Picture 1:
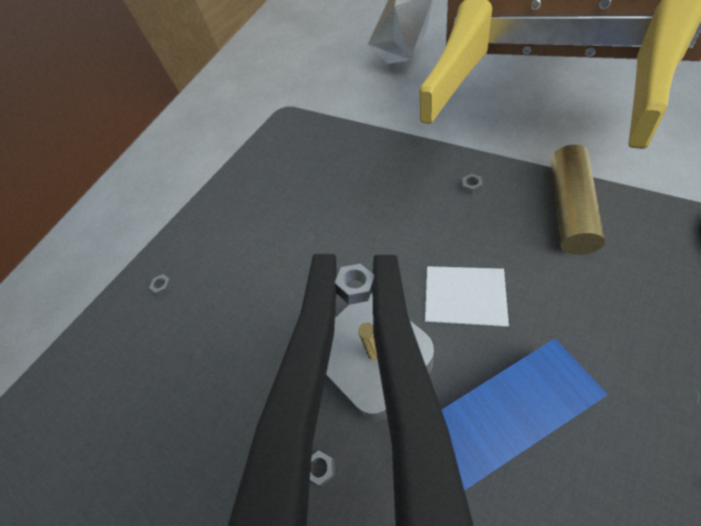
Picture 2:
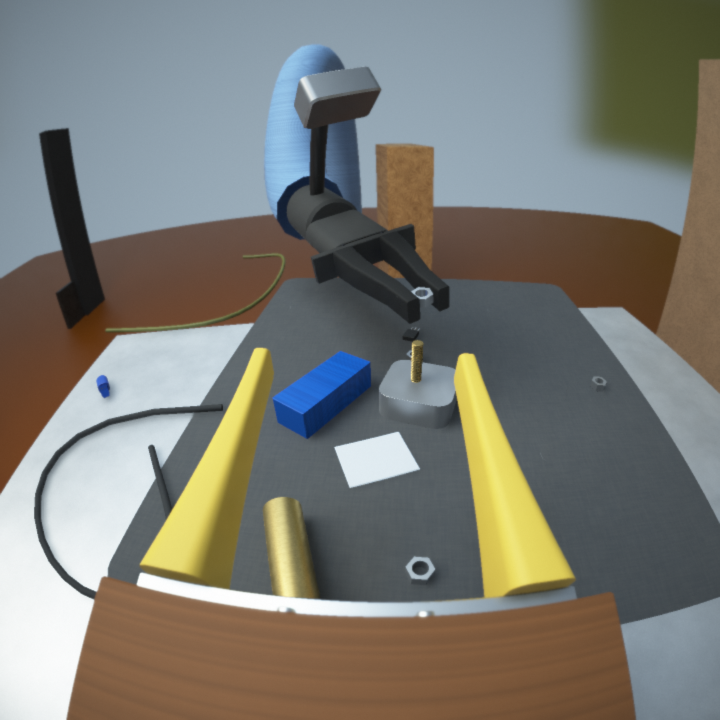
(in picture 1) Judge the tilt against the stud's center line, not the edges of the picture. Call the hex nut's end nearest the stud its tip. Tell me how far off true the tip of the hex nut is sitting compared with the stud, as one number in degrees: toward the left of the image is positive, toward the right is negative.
11°
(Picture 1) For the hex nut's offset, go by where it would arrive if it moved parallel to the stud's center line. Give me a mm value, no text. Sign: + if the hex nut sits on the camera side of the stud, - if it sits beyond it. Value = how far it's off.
-3
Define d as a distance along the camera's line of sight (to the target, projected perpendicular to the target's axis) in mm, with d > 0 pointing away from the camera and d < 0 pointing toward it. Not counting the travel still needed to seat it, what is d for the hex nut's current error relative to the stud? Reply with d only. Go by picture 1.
3
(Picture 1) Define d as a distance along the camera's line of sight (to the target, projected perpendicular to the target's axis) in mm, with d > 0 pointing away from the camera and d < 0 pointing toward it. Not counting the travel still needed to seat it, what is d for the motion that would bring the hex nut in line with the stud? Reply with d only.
-3
